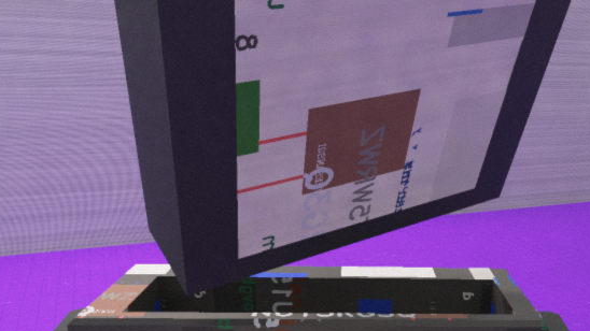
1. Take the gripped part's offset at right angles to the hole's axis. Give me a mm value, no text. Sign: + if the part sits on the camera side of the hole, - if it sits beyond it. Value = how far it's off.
-2.5
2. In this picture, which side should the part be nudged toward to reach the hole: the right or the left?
It should be nudged toward the left.
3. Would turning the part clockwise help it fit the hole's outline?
Yes.
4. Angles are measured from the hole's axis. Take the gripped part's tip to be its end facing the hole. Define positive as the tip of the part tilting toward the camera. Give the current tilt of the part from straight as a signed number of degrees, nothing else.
-28
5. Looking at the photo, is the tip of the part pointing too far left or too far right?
It's pointing too far left.
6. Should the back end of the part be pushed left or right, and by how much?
Left, 6°
